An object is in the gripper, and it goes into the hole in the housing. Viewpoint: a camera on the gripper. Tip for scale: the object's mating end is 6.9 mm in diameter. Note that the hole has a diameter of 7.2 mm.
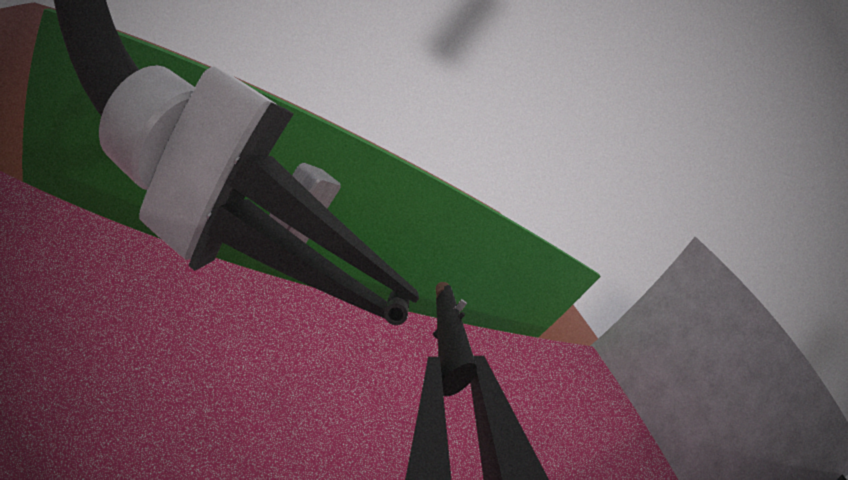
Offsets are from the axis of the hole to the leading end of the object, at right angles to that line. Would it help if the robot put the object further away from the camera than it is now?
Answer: Yes

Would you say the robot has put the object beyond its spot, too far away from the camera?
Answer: No

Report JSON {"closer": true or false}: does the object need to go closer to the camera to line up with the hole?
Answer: {"closer": false}

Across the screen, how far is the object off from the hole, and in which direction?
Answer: 22.1 mm to the right

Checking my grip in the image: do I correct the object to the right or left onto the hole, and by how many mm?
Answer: Left, 22.1 mm

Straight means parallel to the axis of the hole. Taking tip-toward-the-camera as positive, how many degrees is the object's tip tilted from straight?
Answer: 6.1 degrees

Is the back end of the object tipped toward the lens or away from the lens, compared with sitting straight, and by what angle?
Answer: Away from the lens, 6.1°
